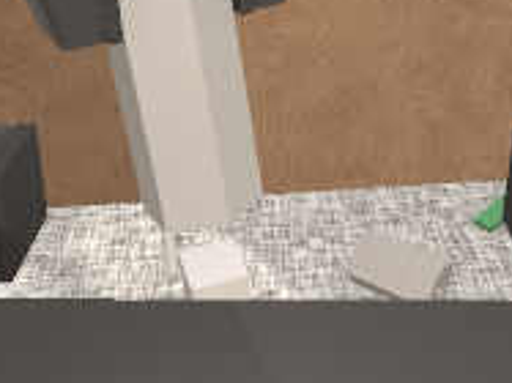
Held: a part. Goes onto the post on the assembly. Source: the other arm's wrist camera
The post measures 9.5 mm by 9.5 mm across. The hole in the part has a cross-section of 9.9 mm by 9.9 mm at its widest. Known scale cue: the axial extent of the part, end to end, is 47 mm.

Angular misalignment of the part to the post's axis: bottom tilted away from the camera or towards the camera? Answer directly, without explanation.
towards
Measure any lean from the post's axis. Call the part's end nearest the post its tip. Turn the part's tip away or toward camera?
away
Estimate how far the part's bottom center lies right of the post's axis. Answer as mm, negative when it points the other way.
-0.5
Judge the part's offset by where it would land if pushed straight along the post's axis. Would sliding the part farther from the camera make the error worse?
Yes
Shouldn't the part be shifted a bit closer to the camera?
Yes
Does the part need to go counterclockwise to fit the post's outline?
No
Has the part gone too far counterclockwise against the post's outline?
Yes
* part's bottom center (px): [203, 204]
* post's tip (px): [213, 262]
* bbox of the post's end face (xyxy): [178, 237, 249, 290]
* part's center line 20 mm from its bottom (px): [181, 87]
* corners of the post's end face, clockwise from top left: [178, 251], [233, 237], [249, 274], [191, 290]
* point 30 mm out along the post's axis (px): [197, 104]
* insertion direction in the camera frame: [0.03, 0.88, 0.48]
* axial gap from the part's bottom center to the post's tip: 10.2 mm
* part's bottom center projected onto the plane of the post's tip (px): [209, 253]
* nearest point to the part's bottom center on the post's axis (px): [208, 213]
